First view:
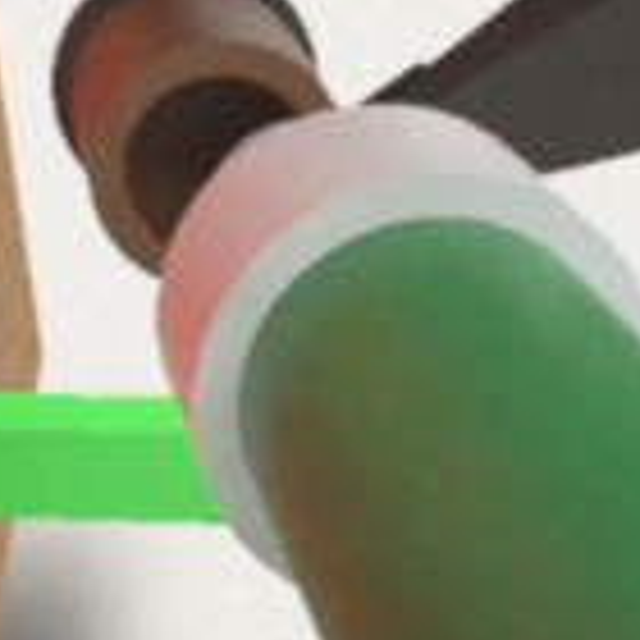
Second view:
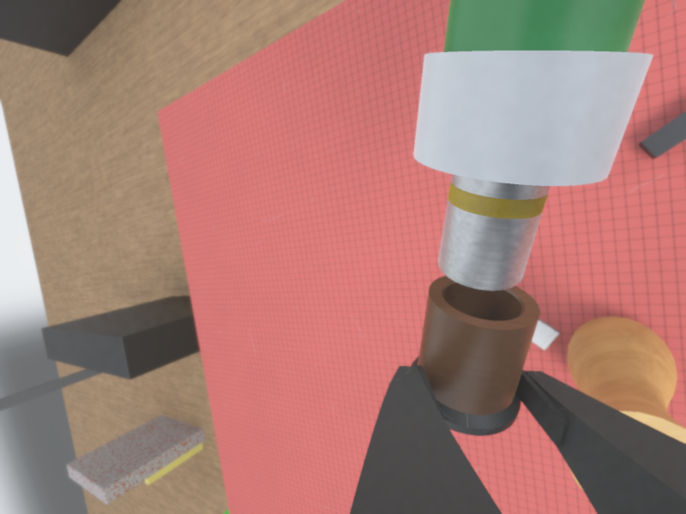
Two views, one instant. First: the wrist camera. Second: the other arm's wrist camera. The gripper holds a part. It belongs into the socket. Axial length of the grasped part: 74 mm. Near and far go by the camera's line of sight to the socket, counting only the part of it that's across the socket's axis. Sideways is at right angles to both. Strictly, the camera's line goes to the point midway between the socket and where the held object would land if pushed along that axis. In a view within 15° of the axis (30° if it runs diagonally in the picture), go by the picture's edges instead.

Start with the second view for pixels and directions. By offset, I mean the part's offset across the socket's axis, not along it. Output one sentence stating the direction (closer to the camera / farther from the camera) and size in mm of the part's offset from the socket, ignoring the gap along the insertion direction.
The part is 4.2 mm closer to the camera.
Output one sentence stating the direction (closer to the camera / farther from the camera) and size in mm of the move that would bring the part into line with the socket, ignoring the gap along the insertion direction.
Move it 4.2 mm farther from the camera.
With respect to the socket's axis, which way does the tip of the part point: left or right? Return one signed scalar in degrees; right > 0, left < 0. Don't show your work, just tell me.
-0.8
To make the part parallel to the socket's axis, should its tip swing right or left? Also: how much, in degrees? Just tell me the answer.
0.8° right
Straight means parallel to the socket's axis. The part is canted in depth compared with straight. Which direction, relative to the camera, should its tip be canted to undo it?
Toward the camera
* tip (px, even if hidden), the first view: (299, 209)
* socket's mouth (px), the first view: (219, 168)
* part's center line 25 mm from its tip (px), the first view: (399, 358)
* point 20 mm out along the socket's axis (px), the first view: (263, 275)
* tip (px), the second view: (478, 269)
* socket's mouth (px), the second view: (481, 297)
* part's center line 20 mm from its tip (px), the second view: (506, 143)
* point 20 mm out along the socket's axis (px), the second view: (506, 188)
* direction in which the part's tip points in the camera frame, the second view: [-0.02, 0.88, 0.47]
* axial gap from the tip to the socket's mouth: 7.3 mm
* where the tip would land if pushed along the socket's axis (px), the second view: (470, 307)
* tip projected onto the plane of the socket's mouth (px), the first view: (281, 174)
